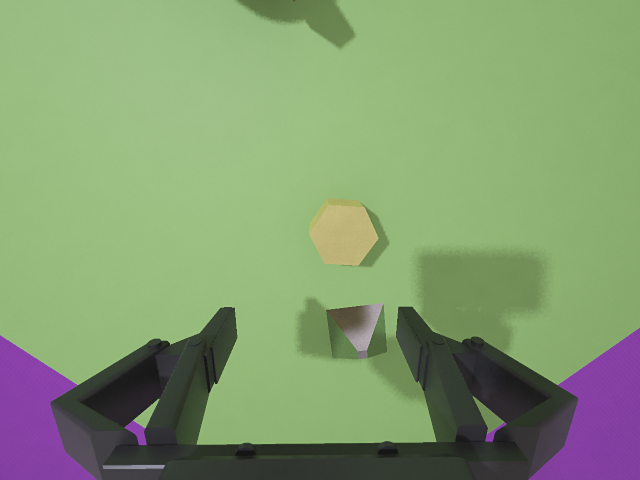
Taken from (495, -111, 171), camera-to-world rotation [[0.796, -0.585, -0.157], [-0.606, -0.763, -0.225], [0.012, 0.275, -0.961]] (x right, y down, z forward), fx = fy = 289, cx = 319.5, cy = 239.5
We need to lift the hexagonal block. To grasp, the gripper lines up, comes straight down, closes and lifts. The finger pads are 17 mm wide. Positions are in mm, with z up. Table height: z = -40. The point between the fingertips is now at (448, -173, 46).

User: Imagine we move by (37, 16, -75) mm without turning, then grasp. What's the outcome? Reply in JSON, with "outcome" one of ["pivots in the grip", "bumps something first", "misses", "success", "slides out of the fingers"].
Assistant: {"outcome": "success"}
